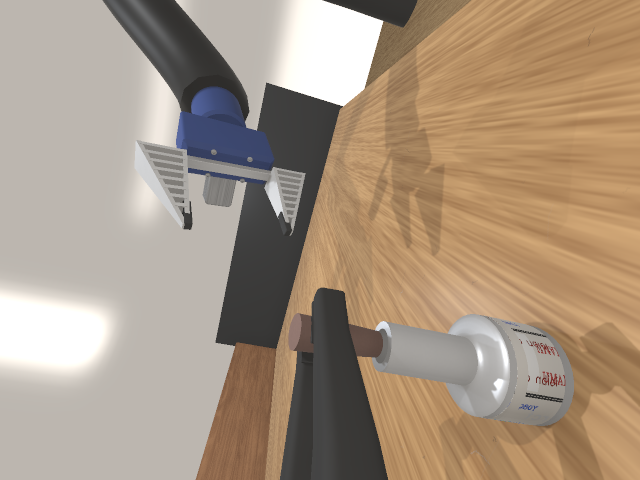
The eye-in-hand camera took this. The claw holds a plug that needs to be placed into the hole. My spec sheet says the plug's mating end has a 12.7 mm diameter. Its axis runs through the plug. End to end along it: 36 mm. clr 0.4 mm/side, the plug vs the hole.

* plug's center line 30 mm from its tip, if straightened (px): [304, 331]
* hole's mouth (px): [380, 345]
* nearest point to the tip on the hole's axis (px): [378, 345]
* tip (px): [375, 343]
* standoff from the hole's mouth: 1.2 mm
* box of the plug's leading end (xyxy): [368, 330, 383, 357]
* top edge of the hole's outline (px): [382, 328]
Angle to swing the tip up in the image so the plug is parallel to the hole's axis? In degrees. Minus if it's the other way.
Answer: -1
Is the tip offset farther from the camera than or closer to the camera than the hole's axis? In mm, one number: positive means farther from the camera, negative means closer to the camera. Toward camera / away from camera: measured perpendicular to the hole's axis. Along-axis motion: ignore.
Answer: 2.7
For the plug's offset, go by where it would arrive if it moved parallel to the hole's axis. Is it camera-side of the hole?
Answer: No.
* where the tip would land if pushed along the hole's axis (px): [378, 344]
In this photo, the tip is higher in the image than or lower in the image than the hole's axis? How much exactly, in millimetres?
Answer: higher, 0.3 mm
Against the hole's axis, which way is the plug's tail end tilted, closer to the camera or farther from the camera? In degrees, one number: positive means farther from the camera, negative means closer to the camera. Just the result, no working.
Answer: -11
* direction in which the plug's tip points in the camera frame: [0.91, 0.25, 0.34]
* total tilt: 11 deg
